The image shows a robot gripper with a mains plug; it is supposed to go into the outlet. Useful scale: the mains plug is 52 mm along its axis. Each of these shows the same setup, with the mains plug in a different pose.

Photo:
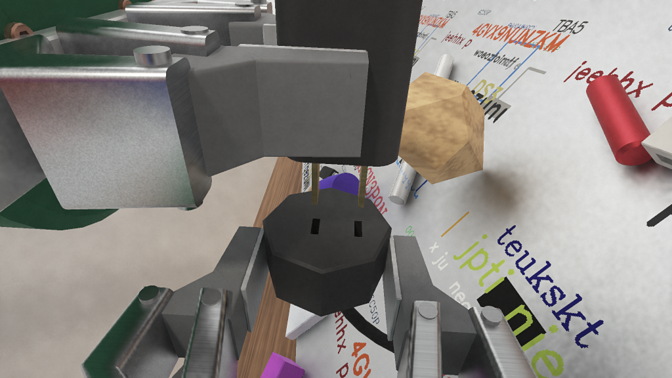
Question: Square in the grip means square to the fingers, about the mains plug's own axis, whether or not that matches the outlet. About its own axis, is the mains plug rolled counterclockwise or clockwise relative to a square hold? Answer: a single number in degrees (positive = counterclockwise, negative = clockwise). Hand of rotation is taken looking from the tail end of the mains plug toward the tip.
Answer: 0
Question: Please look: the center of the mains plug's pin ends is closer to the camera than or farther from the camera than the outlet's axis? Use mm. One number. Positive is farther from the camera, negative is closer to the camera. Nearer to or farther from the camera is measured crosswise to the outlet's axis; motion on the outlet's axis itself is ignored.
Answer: 0.0
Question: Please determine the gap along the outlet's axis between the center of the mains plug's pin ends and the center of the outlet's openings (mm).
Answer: 10.1 mm

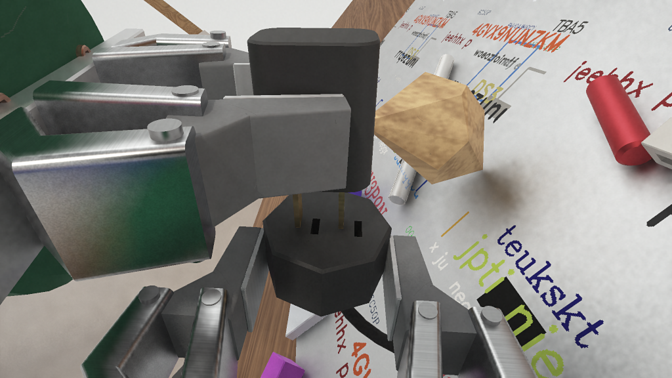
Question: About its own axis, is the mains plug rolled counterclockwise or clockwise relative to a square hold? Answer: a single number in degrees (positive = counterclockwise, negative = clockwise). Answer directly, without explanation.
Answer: -12
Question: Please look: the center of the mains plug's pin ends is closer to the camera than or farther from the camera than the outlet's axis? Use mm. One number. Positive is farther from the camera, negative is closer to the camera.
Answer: 1.5
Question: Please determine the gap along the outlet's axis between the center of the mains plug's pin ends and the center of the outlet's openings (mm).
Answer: 0.5 mm

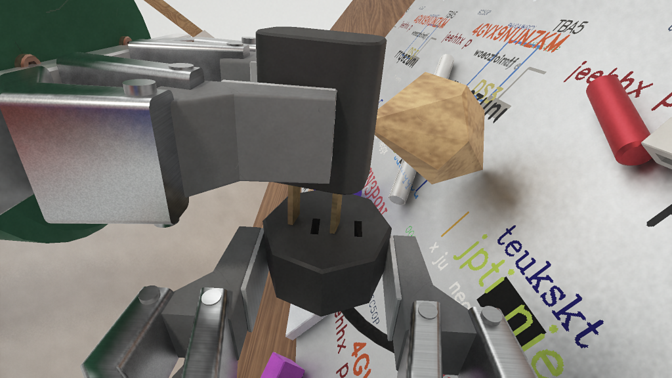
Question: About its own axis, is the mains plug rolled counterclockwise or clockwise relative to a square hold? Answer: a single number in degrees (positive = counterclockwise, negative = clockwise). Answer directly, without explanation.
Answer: -12
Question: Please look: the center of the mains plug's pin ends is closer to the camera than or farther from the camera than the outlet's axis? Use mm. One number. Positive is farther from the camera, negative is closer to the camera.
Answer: 0.7
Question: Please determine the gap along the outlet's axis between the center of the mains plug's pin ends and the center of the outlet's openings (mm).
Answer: 0.5 mm

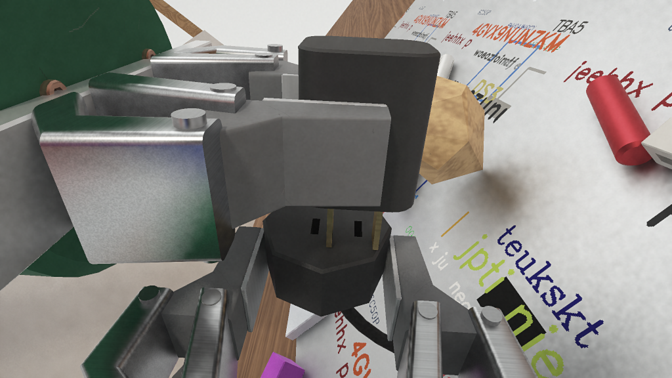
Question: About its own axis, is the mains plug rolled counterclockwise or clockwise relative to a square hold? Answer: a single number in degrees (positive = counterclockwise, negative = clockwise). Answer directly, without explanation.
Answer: 0
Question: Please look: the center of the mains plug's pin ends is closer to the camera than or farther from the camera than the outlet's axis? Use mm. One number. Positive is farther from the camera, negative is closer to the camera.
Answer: -6.3
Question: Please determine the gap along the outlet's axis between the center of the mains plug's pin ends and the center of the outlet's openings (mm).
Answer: 0.4 mm

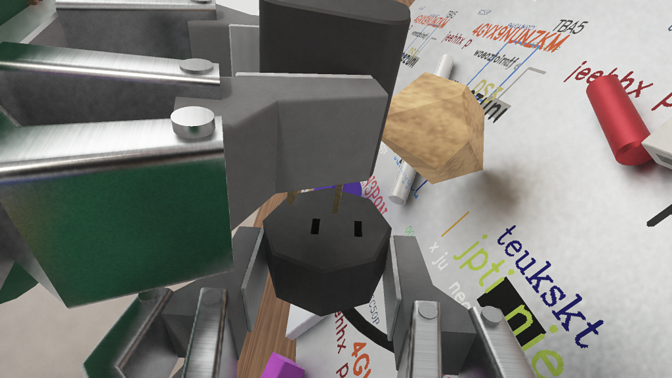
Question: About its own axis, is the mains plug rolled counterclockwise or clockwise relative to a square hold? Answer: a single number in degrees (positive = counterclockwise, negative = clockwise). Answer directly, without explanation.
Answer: -24
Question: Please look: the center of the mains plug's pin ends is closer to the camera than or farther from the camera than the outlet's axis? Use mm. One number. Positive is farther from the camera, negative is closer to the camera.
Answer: 0.5
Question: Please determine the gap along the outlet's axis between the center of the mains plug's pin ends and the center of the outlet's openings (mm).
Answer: 8.5 mm

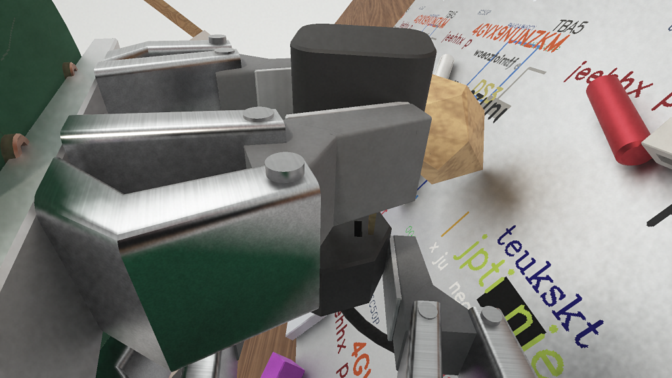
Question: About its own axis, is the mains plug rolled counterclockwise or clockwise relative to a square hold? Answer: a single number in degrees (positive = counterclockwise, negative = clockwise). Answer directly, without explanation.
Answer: -26
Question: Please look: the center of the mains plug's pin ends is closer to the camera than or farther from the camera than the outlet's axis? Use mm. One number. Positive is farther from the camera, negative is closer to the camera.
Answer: -1.2
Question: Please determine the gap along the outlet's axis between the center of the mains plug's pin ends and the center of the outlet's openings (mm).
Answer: 1.8 mm

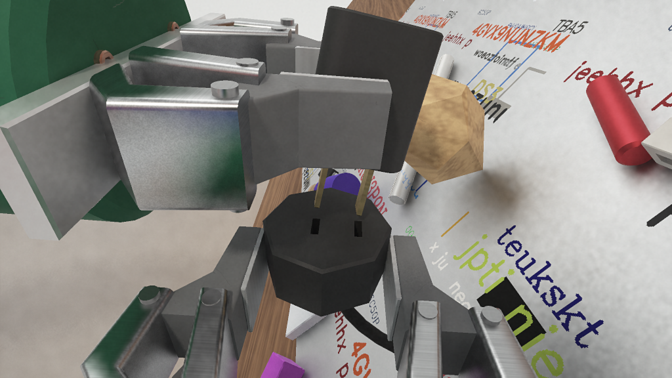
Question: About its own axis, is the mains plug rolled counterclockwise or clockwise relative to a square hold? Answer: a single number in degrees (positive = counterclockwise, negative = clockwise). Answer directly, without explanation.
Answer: 1
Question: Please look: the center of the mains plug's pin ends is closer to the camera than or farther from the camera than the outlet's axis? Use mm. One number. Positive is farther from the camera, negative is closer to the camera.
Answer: 4.8
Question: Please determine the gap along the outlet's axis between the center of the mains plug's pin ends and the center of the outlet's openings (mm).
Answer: 3.8 mm

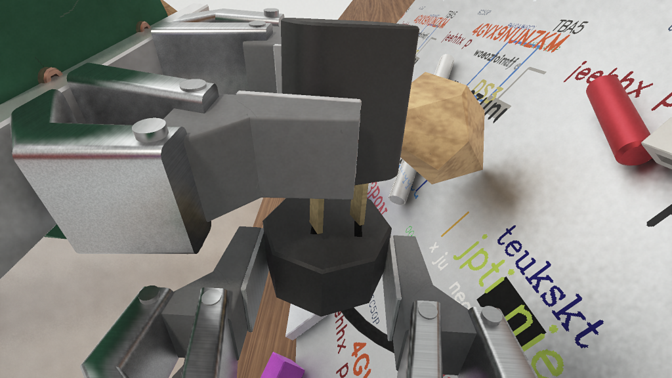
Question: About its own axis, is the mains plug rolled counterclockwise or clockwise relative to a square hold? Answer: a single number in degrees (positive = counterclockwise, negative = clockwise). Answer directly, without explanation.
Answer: 29
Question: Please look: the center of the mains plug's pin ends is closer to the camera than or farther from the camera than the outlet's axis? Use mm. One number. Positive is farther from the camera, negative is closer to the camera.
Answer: -2.8
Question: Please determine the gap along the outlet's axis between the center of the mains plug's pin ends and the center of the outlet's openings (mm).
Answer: 3.6 mm
